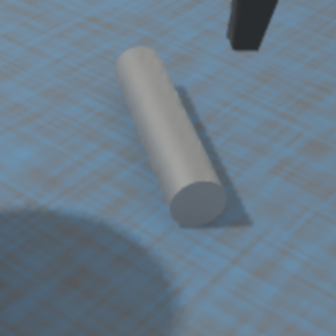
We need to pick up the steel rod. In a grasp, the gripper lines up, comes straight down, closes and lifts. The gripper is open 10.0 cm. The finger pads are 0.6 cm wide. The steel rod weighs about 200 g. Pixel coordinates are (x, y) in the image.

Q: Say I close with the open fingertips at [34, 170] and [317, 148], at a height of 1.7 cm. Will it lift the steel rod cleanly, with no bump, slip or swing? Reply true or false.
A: false
